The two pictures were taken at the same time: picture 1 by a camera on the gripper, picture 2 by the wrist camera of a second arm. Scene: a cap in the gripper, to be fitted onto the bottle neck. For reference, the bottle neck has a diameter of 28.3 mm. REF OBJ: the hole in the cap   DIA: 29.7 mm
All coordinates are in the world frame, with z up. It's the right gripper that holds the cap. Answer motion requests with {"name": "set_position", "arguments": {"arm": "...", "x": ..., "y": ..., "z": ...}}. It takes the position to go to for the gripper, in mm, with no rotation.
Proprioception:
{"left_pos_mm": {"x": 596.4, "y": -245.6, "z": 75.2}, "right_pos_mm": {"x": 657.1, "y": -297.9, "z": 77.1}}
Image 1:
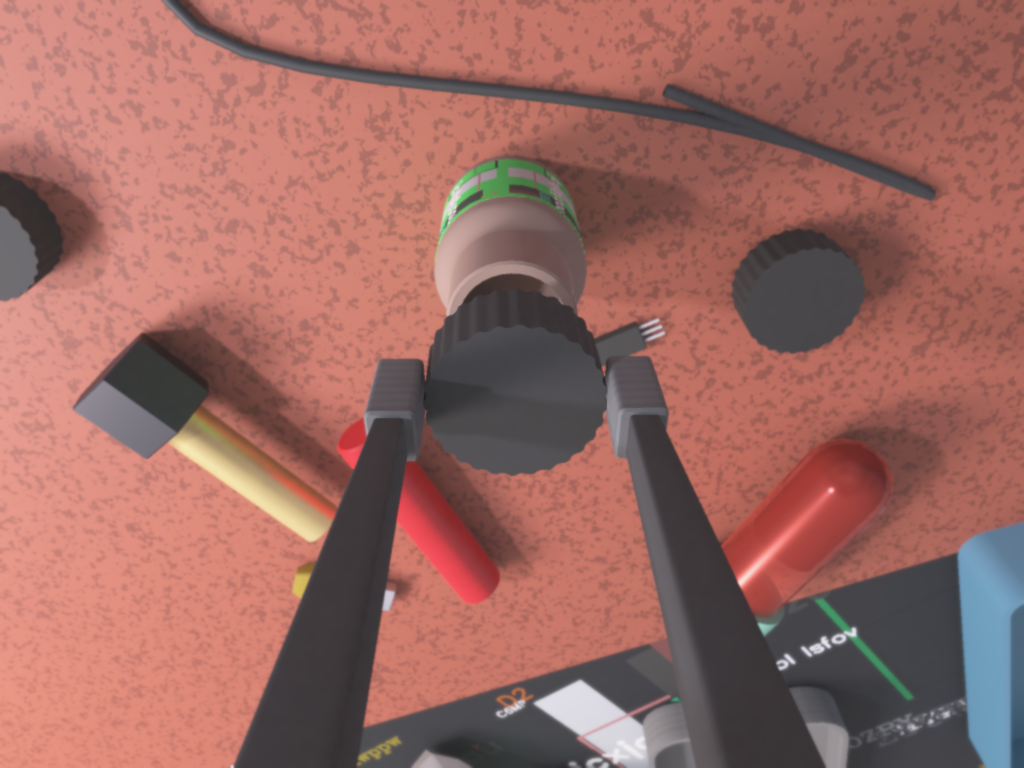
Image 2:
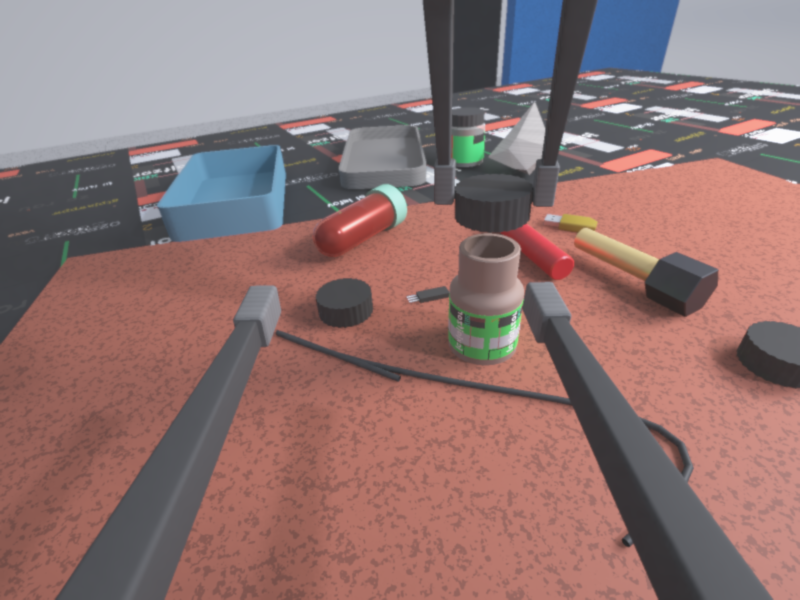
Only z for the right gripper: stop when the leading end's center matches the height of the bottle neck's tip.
{"name": "set_position", "arguments": {"arm": "right", "x": 657.1, "y": -297.9, "z": 62.5}}
